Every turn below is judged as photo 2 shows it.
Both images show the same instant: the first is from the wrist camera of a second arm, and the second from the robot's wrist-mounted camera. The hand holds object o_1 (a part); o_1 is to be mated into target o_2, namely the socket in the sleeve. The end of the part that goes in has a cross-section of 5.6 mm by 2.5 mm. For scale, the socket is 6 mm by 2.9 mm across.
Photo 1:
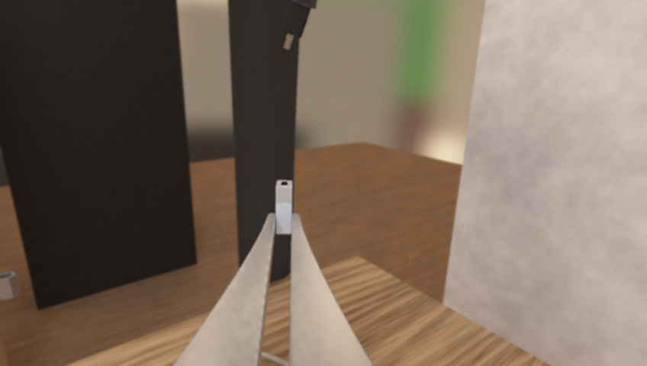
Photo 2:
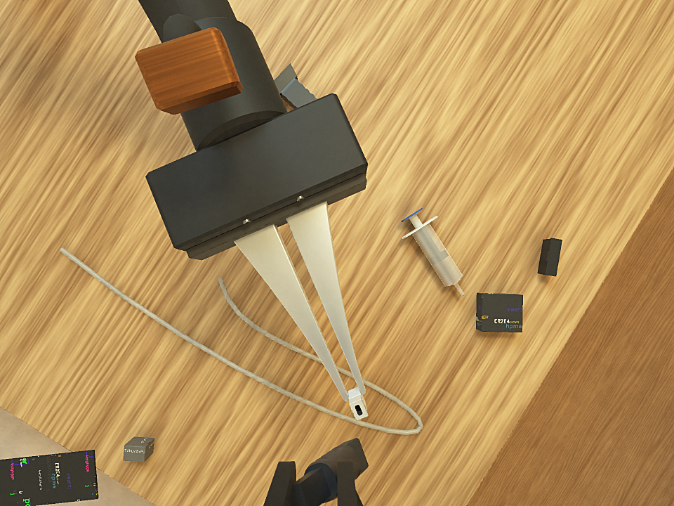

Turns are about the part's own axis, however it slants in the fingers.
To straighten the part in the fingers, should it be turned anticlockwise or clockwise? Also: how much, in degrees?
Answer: 22° clockwise

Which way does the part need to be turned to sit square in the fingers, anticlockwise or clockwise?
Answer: Clockwise
